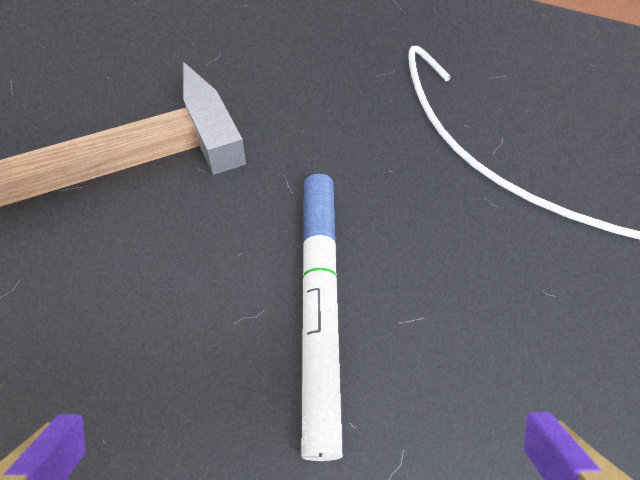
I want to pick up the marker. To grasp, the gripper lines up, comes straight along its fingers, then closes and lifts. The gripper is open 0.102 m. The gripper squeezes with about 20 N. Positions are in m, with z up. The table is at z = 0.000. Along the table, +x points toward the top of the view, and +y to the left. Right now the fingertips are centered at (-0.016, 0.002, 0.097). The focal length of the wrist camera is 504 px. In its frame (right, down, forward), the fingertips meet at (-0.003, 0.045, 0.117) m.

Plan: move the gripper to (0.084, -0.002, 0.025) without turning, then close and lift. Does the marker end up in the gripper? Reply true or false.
false

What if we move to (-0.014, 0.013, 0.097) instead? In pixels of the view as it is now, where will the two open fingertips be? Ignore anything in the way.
(38, 425) and (474, 423)

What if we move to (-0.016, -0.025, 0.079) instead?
(212, 451) and (597, 449)

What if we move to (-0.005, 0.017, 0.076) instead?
(68, 408) and (435, 406)
